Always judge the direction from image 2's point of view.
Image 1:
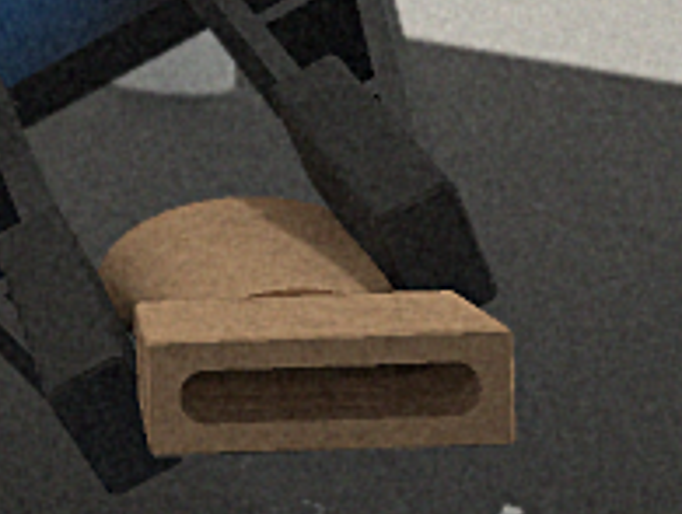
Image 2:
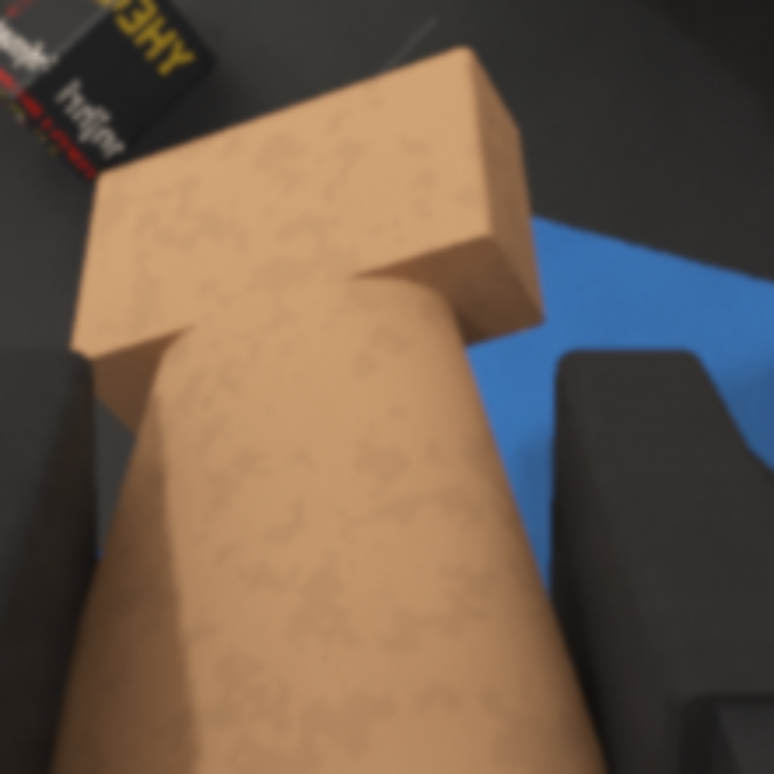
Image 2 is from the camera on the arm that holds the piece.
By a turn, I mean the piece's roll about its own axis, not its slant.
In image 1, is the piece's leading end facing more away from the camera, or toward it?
Toward
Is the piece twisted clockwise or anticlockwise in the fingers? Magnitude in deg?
Anticlockwise, 26°
